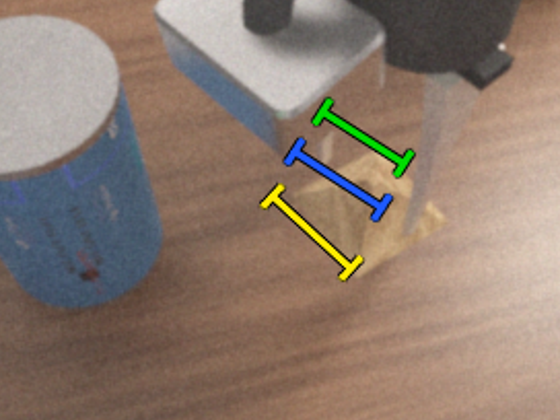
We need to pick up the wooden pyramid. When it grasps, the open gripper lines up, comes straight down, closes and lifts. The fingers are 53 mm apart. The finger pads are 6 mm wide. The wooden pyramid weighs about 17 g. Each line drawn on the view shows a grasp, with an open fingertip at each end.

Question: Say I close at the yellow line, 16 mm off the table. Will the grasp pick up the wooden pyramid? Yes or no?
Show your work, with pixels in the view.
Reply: Open fingertips: [272, 196] and [350, 268]
Way in: clear.
Between the pads: nothing. They close 23 mm to the side of it.
Answer: No
